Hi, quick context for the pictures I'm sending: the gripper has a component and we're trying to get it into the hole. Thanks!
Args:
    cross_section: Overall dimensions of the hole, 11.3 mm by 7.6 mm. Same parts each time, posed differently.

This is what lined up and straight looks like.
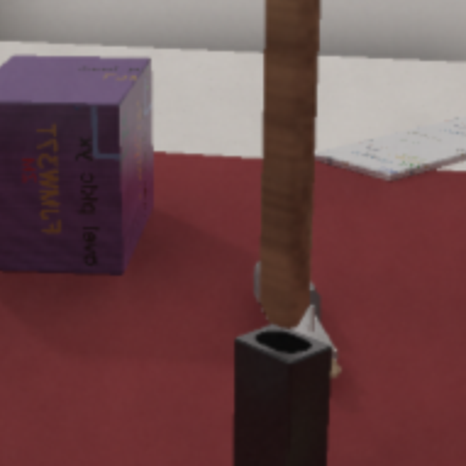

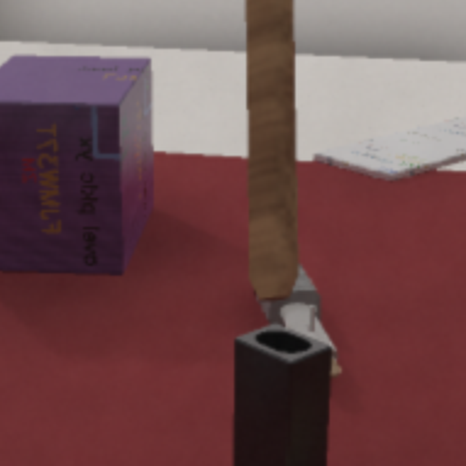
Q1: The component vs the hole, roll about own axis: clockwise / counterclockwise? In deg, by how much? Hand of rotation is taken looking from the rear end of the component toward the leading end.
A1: 0°
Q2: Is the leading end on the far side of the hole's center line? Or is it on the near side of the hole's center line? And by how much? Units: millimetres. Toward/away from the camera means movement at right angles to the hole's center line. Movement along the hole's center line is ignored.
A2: 2.8 mm to the far side
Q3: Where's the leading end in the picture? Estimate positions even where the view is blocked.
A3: (274, 298)

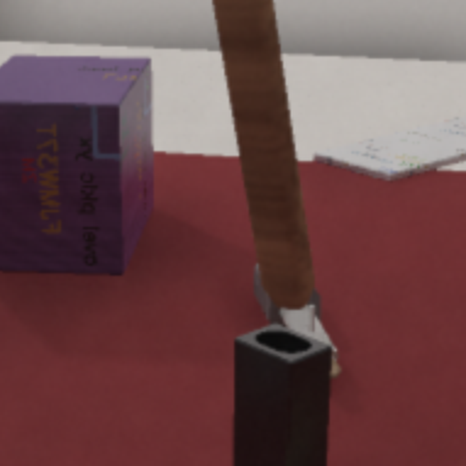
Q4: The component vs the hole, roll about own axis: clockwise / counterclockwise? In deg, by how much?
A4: 16° counterclockwise
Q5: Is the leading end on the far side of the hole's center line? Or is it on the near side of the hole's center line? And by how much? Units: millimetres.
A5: 1.4 mm to the far side
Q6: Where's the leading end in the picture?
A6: (291, 303)
